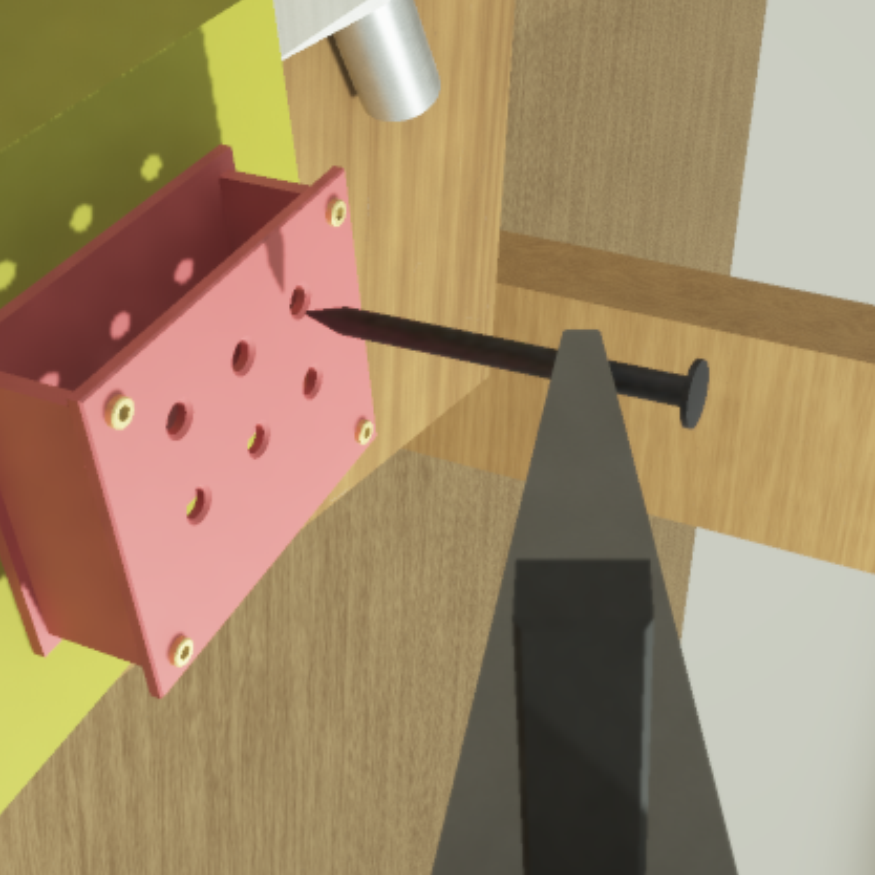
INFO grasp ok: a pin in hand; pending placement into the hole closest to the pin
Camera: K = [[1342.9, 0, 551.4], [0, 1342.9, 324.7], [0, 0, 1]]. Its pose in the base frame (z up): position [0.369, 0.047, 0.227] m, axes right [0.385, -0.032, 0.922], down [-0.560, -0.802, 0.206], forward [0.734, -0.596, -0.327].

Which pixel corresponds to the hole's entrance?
(300, 301)
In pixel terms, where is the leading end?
(306, 313)
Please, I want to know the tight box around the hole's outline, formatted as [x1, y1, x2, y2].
[292, 286, 308, 315]
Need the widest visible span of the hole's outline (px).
30 px
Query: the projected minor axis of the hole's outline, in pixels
15 px
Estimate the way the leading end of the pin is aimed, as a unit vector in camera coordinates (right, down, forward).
[-0.92, -0.18, 0.36]
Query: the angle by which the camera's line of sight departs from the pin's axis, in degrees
59 deg
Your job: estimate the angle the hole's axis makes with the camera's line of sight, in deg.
60 deg
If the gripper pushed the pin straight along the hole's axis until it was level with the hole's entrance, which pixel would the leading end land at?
(285, 308)
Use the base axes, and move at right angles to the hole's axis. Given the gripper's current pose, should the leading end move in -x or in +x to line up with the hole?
+x
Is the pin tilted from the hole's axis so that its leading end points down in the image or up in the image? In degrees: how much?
Down, 1 deg
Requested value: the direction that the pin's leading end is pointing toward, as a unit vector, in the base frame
[0.01, -0.04, -1.00]
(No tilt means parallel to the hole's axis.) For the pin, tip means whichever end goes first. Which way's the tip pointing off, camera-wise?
Away from the camera.
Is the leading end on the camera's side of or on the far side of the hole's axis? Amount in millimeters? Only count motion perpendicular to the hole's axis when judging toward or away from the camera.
Camera's side, 4.1 mm
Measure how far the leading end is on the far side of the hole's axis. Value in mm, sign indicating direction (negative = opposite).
-4.1
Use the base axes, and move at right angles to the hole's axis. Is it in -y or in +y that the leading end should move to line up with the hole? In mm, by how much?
-y, 1.4 mm
